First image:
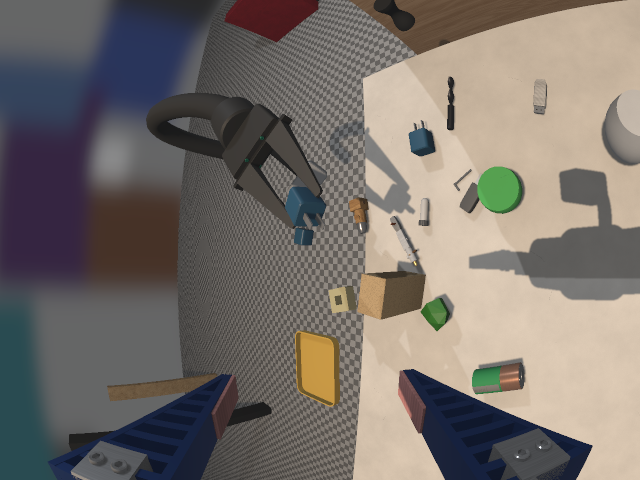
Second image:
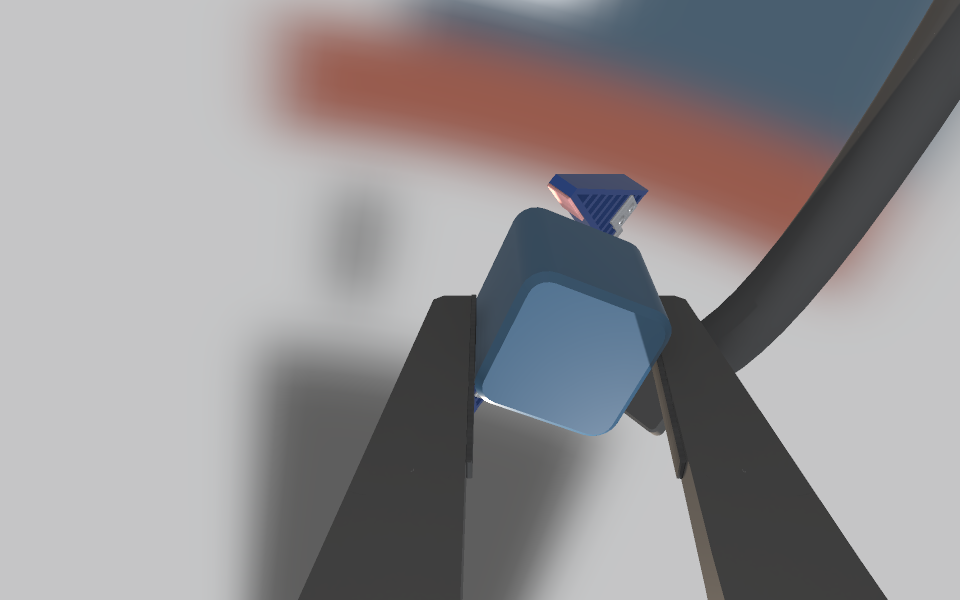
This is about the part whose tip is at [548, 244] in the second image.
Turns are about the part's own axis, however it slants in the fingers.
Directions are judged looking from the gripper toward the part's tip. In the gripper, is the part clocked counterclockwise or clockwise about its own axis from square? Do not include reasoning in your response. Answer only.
clockwise
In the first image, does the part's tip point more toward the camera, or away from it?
toward
